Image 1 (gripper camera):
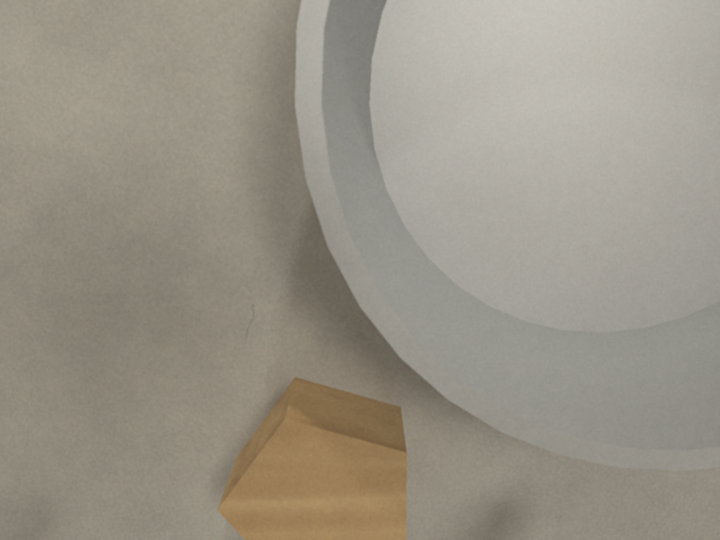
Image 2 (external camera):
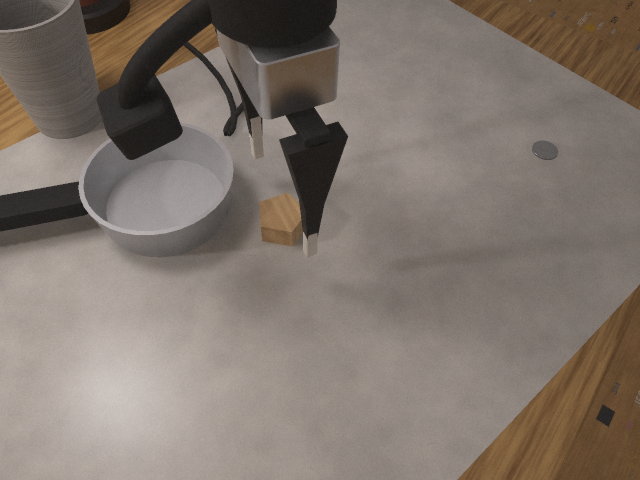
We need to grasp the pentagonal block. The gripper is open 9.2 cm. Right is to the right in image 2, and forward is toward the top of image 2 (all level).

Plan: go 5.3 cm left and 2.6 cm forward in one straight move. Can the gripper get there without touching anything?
No.
